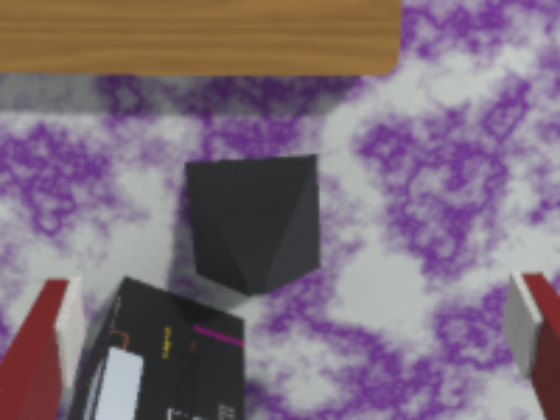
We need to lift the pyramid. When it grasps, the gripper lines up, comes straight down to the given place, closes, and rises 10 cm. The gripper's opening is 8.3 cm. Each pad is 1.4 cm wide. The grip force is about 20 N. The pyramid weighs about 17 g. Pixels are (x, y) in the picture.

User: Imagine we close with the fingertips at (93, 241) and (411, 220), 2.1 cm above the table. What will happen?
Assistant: It's held firmly, and lifts cleanly.
